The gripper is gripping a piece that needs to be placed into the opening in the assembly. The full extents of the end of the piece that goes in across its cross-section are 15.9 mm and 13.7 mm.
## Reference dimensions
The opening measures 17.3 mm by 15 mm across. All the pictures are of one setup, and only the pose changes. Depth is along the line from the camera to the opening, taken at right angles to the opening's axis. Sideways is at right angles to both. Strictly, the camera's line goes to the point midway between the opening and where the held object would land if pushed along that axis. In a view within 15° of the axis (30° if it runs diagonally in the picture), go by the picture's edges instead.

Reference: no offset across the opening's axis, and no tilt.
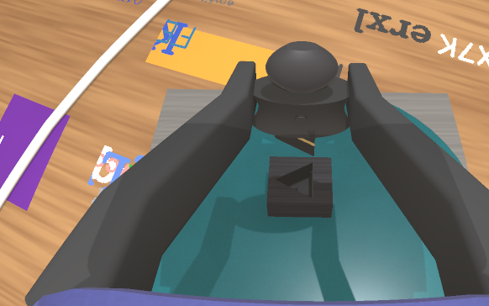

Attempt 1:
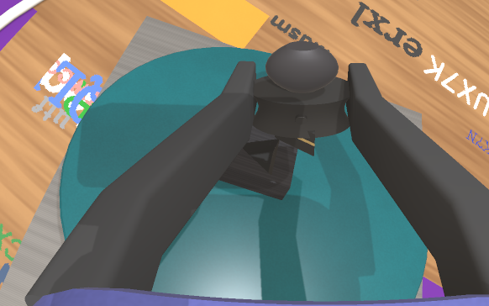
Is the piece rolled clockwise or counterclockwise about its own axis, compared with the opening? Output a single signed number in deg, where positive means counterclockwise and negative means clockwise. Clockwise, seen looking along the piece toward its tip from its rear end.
8
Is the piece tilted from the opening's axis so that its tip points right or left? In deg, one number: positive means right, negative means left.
18
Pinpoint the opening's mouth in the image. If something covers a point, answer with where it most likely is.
(263, 152)
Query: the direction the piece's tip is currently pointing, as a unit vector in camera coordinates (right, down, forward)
[-0.01, 0.71, 0.71]

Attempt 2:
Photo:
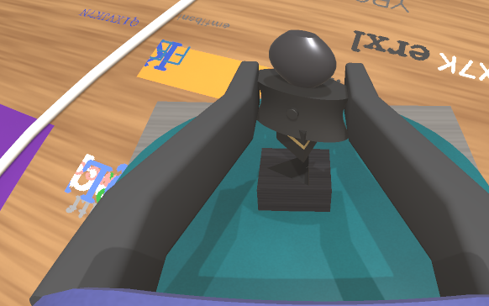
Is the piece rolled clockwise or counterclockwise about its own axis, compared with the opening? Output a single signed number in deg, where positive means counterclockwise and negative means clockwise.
-23
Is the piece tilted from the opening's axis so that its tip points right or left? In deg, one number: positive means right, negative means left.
0
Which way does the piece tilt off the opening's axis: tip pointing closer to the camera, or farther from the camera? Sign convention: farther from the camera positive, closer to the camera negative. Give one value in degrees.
0
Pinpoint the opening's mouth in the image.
(294, 168)
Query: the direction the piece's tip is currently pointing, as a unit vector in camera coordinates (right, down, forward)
[-0.01, 0.85, 0.53]

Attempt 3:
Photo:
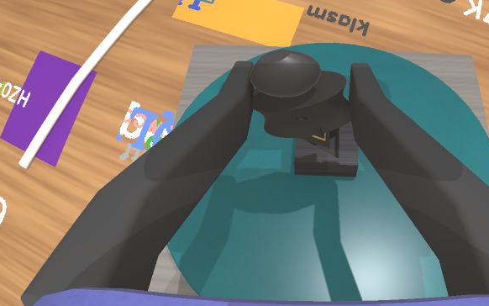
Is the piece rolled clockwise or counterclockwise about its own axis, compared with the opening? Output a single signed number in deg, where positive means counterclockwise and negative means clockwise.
2
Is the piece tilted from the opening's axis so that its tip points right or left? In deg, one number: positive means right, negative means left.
18
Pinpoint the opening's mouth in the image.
(327, 139)
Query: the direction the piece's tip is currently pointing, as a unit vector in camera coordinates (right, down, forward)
[0.32, 0.58, 0.75]

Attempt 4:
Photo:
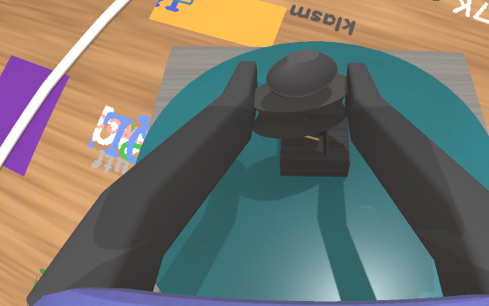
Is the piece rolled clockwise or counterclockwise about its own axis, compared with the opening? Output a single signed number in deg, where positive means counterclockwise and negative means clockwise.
14
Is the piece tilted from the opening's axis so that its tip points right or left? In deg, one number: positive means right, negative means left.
-1
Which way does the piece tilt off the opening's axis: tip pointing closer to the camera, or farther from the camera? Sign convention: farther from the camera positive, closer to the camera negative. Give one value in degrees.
6
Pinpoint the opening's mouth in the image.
(315, 136)
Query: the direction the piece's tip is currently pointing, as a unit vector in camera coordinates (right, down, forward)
[-0.02, 0.59, 0.81]

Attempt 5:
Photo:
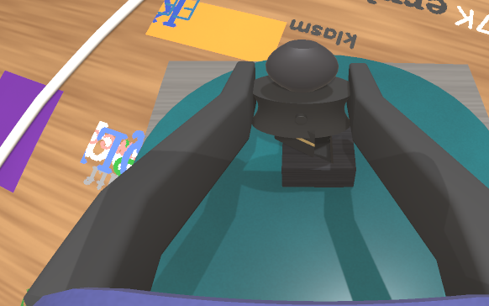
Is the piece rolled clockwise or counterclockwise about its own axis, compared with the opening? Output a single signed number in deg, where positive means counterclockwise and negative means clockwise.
-1
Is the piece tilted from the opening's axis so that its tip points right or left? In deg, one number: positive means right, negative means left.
0
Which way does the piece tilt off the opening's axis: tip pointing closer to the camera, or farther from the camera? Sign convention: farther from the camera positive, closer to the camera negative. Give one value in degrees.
0
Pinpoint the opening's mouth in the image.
(318, 144)
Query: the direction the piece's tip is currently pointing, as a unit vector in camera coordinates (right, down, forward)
[-0.01, 0.73, 0.69]

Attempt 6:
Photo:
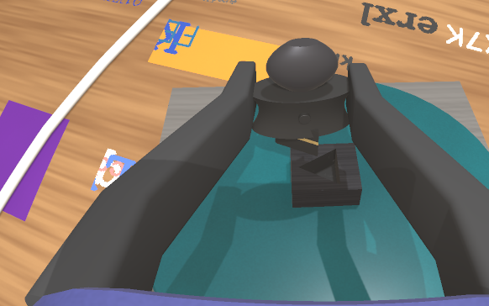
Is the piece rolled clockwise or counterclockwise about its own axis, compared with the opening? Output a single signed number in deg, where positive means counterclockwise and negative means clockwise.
5
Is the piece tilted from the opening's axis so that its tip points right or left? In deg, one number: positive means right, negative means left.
0
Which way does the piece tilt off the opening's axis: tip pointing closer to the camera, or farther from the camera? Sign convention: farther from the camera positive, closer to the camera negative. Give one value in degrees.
0
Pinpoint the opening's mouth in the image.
(324, 166)
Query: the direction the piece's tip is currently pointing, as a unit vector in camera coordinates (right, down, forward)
[0.00, 0.75, 0.66]
